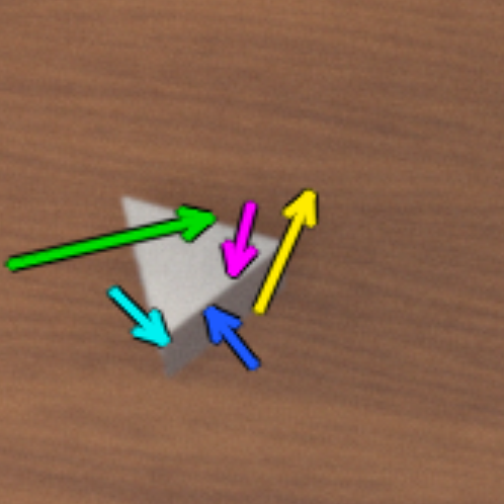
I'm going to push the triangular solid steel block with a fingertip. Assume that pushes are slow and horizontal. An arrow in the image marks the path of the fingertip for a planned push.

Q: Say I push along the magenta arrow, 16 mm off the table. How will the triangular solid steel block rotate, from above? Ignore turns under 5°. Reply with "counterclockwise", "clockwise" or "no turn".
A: clockwise
